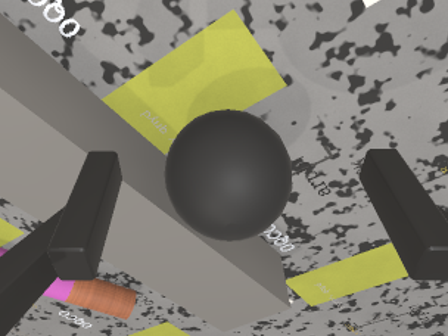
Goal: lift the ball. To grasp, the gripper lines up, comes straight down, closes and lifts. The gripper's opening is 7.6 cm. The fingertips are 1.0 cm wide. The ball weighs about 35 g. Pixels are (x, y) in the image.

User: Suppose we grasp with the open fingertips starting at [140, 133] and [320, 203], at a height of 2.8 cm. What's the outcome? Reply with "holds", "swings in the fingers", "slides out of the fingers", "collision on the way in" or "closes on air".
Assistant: holds
